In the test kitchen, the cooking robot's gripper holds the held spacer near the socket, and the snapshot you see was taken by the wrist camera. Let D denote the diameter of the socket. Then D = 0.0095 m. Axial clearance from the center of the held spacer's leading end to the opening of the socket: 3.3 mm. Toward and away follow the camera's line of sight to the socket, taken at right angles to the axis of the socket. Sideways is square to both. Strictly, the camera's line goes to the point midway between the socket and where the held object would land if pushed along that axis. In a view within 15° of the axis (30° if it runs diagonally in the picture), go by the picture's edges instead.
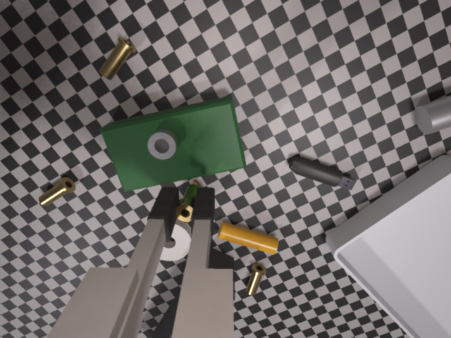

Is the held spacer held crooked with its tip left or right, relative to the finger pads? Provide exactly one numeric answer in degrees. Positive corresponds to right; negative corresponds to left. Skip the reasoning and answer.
5.7
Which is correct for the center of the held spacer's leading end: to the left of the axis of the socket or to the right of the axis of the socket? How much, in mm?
29.7 mm right
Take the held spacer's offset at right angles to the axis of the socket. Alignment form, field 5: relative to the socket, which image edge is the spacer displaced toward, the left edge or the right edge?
Right edge
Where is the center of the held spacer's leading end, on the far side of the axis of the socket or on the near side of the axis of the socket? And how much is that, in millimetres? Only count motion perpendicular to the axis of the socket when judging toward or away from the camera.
19.0 mm to the far side
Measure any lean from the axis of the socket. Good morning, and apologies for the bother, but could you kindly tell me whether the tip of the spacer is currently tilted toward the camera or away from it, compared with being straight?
Toward
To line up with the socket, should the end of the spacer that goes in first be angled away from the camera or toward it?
away
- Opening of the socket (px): (161, 146)
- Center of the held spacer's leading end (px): (193, 189)
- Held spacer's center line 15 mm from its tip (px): (189, 202)
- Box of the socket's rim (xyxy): [154, 139, 169, 153]
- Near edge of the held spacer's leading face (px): (196, 184)
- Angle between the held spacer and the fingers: 8.5°
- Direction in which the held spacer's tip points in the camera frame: [0.11, -0.48, 0.87]
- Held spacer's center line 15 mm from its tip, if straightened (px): (191, 200)
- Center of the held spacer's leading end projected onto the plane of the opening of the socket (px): (194, 187)
